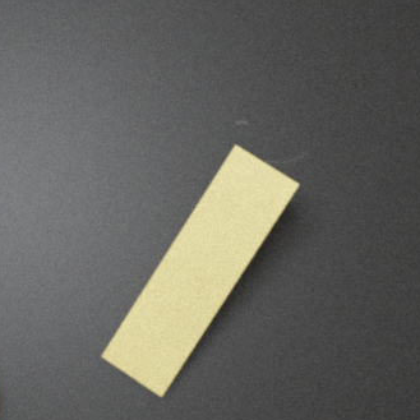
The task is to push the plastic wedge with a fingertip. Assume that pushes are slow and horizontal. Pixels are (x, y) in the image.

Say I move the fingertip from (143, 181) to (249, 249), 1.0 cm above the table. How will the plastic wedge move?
It slides, and turns clockwise by about 35° (seen from above).
